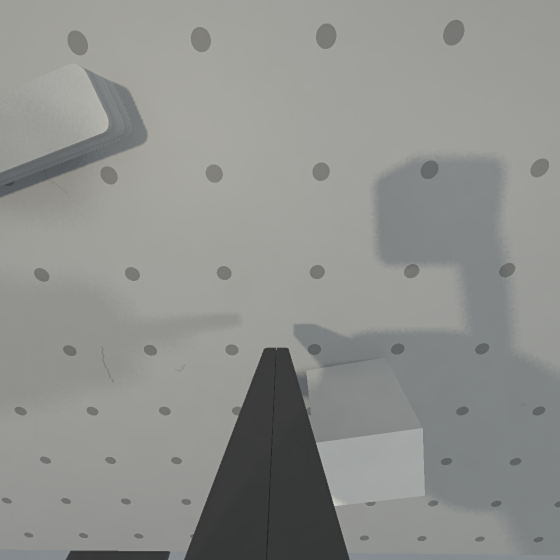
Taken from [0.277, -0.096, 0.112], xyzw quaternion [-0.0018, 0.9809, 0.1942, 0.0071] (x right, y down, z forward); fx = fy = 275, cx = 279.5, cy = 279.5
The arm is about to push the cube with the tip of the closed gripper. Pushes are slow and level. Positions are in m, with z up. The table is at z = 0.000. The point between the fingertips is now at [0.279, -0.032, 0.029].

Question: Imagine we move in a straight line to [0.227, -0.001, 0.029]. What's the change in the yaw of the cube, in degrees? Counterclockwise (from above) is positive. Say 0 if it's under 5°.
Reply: -25

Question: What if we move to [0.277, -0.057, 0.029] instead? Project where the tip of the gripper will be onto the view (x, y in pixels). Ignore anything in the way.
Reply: [280, 292]

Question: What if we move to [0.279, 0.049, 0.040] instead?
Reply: [276, 520]
